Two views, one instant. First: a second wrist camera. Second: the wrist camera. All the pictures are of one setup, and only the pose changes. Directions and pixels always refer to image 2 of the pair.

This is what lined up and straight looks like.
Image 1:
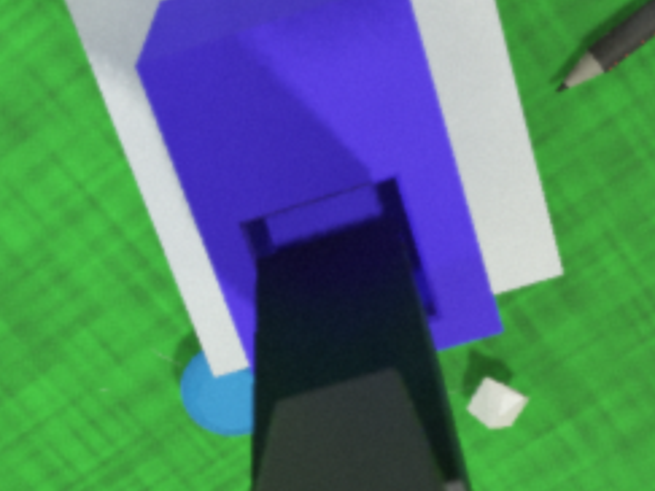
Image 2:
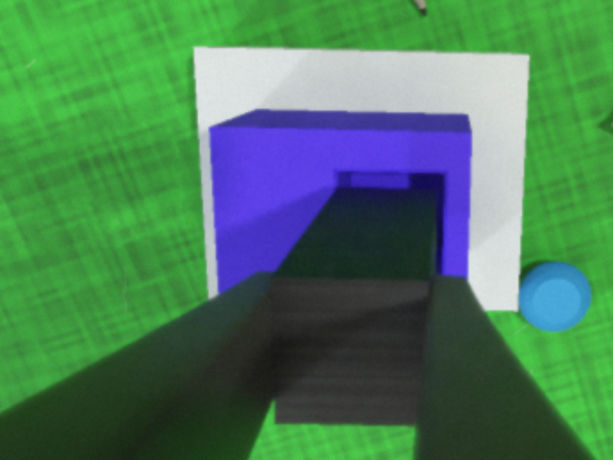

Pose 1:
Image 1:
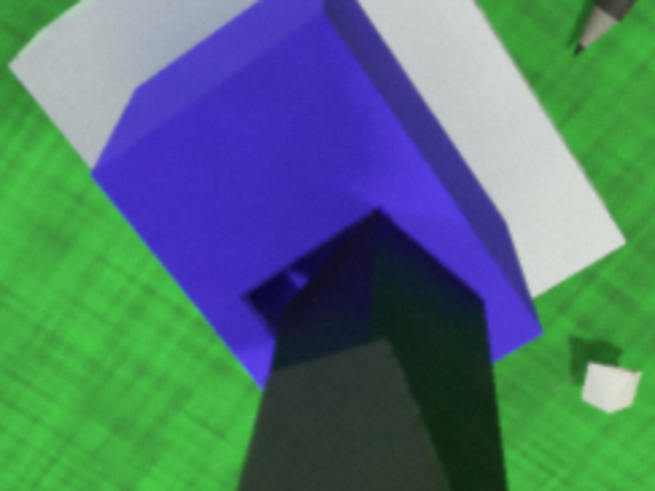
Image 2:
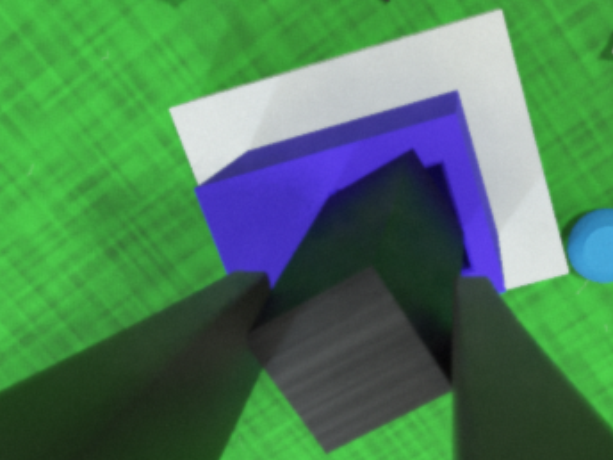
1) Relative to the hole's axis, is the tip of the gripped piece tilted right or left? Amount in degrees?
0°

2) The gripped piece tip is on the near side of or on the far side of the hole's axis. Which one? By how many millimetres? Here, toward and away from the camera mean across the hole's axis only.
Near side, 4 mm

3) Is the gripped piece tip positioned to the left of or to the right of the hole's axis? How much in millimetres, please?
Left, 3 mm
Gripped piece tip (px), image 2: (396, 214)

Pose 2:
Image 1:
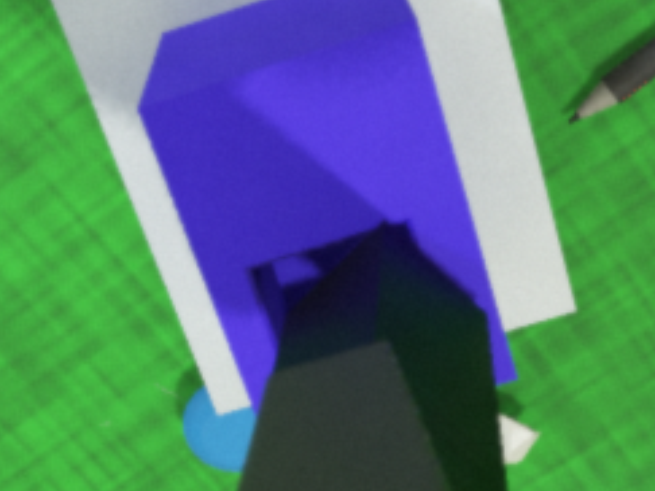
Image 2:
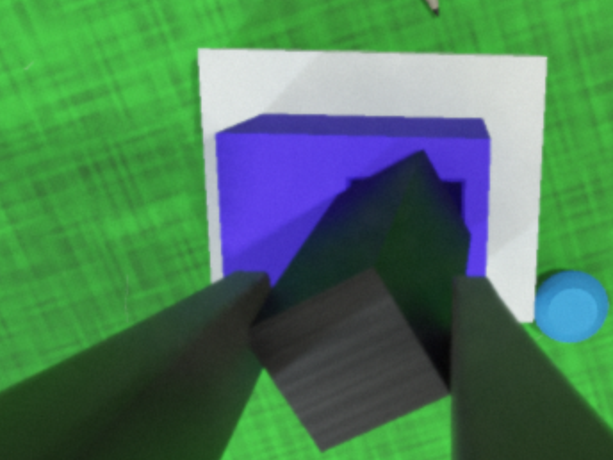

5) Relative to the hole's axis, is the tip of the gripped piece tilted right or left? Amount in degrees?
Right, 4°

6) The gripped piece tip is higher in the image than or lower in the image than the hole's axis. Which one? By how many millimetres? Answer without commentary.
Higher, 6 mm

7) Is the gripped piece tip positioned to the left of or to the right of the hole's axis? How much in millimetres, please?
0 mm
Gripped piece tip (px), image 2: (404, 214)

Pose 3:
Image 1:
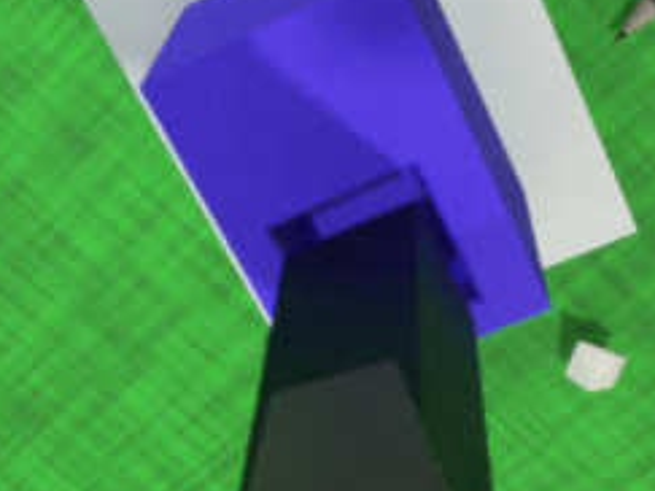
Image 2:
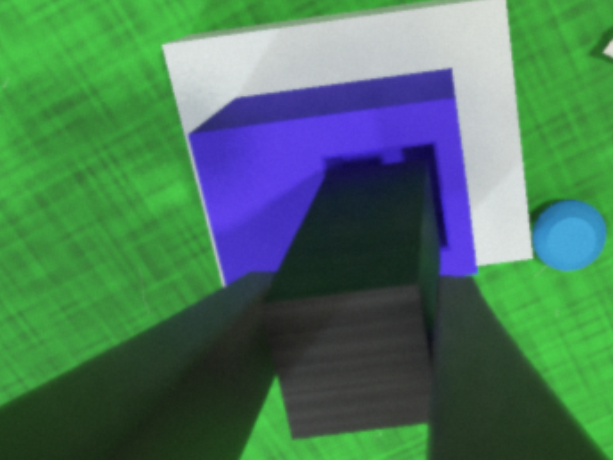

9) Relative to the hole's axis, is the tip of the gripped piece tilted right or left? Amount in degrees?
0°

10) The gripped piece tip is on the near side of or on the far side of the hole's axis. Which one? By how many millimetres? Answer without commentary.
Near side, 1 mm

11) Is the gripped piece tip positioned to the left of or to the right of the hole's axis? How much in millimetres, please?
0 mm
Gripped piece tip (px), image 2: (384, 212)

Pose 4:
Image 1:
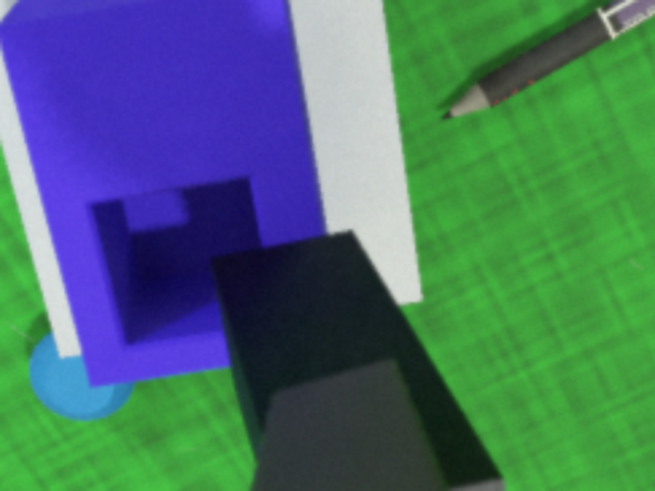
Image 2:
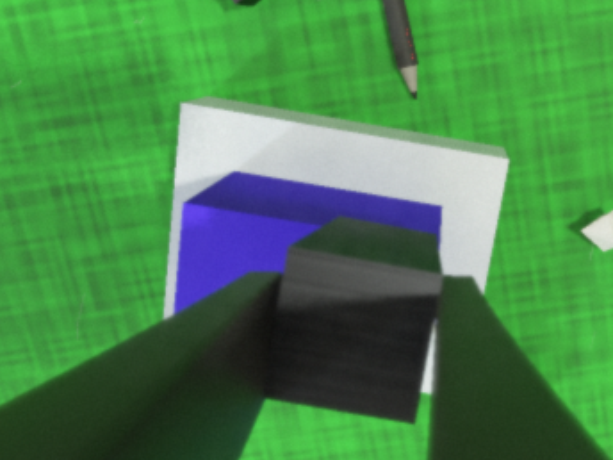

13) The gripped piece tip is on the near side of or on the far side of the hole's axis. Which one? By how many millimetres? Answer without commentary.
Near side, 20 mm

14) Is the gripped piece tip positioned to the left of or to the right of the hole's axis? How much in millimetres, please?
Right, 4 mm
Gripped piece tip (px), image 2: (379, 272)
